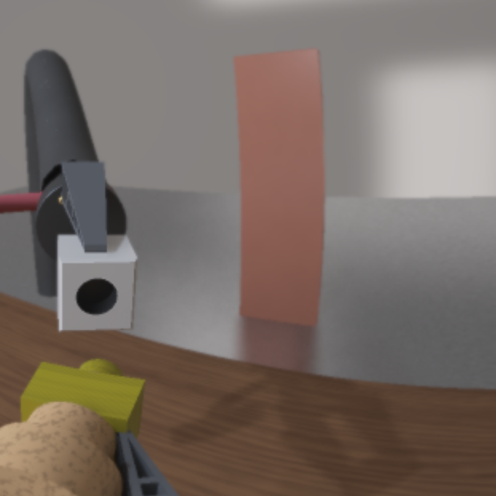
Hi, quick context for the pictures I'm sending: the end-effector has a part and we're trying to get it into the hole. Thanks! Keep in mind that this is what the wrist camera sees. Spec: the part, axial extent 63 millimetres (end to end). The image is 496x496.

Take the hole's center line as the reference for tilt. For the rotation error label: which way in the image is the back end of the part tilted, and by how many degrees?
Left, 21°
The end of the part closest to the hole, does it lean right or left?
It leans right.
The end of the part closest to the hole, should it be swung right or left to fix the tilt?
It should be swung left.
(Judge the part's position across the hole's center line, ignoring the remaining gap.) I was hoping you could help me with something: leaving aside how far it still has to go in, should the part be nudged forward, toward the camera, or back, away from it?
forward
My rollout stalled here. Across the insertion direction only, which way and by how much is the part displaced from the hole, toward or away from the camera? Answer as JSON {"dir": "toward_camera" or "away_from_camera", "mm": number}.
{"dir": "away_from_camera", "mm": 2.7}
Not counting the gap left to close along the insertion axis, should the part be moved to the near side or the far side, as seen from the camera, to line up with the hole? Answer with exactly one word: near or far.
near
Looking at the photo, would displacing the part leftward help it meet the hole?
No
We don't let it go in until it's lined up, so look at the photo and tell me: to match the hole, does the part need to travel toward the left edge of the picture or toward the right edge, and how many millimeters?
Toward the right edge, 3.9 mm
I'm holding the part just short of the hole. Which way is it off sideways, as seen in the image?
Left.
